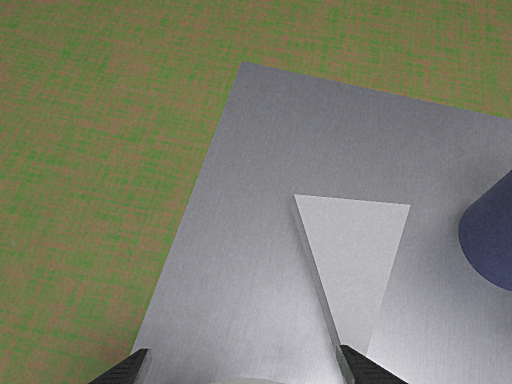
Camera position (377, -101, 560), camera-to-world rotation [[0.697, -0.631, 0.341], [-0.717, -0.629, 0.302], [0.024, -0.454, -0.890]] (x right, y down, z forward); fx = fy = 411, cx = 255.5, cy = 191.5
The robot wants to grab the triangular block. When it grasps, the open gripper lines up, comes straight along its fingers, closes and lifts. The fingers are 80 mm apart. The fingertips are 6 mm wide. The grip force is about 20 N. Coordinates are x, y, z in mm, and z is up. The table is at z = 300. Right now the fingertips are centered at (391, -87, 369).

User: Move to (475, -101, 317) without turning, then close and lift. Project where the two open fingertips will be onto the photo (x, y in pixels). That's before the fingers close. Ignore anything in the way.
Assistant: (294, 273) and (425, 271)

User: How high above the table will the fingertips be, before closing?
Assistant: 17 mm

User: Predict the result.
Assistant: It's held firmly, and lifts cleanly.

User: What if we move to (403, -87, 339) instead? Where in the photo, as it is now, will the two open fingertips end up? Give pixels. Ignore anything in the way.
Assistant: (183, 341) and (339, 339)

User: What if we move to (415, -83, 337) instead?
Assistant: (195, 318) and (347, 316)

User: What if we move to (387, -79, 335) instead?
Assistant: (149, 354) and (306, 351)

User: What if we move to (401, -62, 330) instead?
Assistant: (152, 312) and (298, 310)

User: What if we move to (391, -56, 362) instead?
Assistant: (111, 306) and (281, 303)

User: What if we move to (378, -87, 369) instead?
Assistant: (128, 377) and (317, 373)

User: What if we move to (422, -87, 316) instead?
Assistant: (213, 322) and (352, 319)

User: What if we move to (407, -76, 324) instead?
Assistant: (179, 325) and (324, 322)
